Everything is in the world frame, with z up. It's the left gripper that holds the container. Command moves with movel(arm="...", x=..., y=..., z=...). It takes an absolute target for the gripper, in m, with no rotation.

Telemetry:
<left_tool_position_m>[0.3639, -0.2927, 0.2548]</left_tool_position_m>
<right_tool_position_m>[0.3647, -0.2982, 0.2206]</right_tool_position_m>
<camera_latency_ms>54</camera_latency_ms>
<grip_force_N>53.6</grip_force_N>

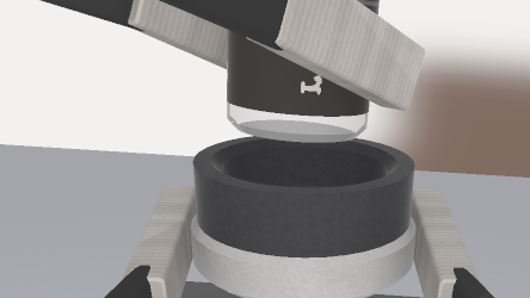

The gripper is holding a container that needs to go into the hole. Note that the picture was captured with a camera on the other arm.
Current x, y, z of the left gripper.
[0.3639, -0.2927, 0.2548]

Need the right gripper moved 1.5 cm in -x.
movel(arm="right", x=0.3497, y=-0.2982, z=0.2206)
